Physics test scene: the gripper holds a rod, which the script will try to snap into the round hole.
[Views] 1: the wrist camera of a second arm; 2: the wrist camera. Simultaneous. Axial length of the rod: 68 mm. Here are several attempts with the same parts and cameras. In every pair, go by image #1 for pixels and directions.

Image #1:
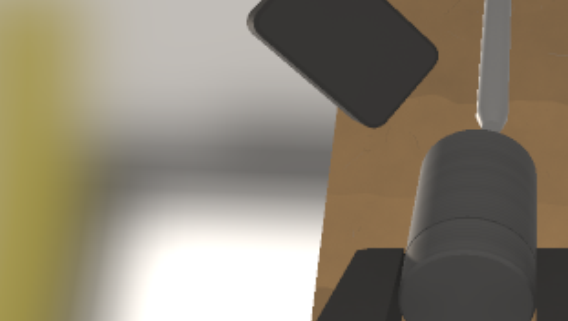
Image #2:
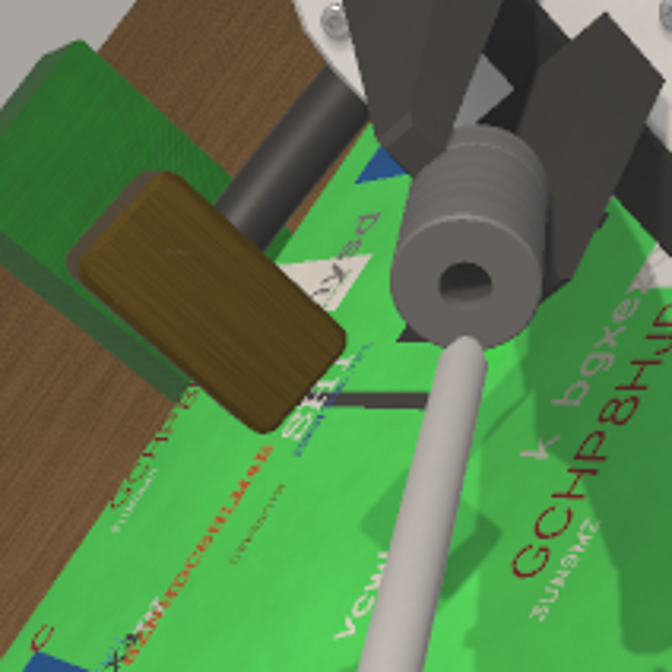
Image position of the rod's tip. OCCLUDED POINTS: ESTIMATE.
(491, 128)
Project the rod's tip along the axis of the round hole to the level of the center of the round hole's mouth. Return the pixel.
(487, 176)

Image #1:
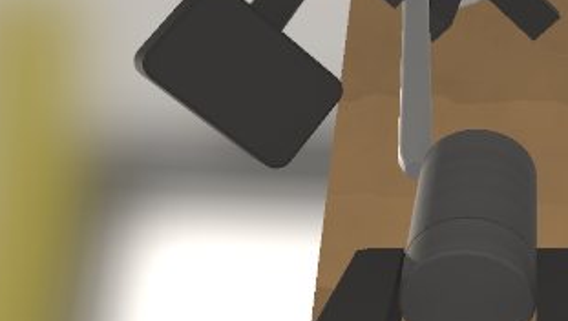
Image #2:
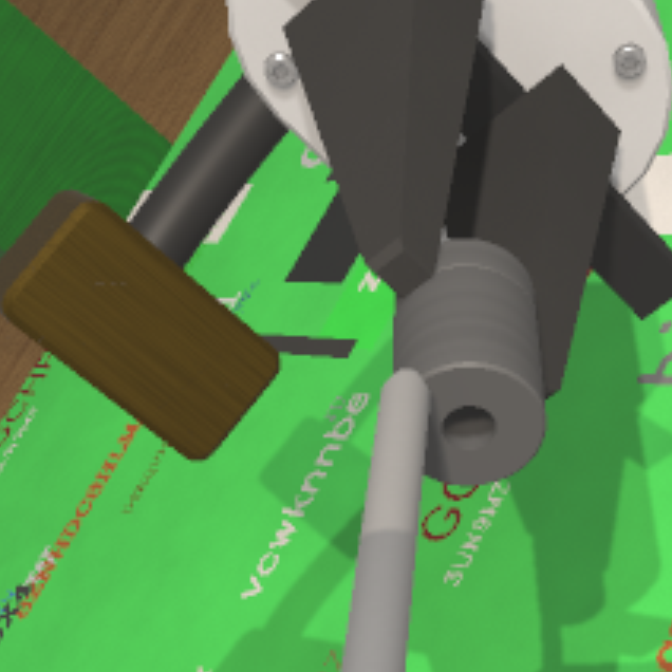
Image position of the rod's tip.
(415, 170)
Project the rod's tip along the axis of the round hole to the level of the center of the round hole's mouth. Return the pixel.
(415, 172)
